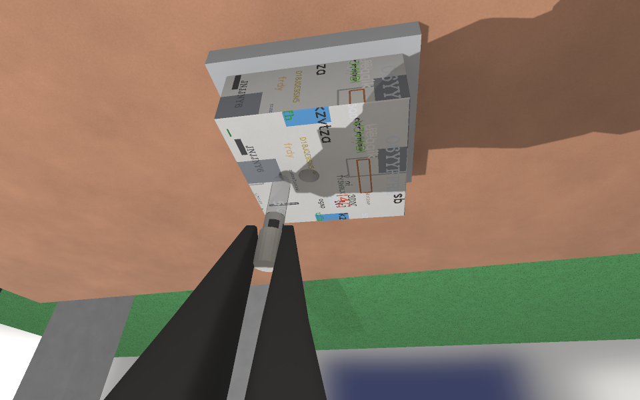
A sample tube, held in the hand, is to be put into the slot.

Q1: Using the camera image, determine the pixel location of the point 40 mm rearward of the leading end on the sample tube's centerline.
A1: (267, 256)

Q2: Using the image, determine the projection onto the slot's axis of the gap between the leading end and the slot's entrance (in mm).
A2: 1.9 mm

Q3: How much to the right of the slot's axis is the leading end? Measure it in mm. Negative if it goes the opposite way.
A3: -11.9

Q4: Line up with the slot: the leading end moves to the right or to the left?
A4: right

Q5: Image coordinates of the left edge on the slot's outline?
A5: (298, 174)

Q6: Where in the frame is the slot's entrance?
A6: (308, 175)

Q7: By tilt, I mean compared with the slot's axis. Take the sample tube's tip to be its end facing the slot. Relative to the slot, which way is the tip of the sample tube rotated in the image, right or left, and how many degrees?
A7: Right, 3 degrees

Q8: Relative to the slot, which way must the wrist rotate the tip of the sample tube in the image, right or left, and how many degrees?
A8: Left, 3 degrees

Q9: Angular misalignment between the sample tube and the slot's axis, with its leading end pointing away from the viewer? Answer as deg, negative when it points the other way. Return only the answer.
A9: 0

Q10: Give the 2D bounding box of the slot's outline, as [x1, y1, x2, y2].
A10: [298, 169, 319, 182]

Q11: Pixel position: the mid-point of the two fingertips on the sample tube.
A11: (270, 234)

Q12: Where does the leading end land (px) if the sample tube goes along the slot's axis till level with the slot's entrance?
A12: (282, 174)

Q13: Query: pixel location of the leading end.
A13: (282, 177)

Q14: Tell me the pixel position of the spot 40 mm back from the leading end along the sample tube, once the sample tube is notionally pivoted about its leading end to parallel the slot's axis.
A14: (273, 257)
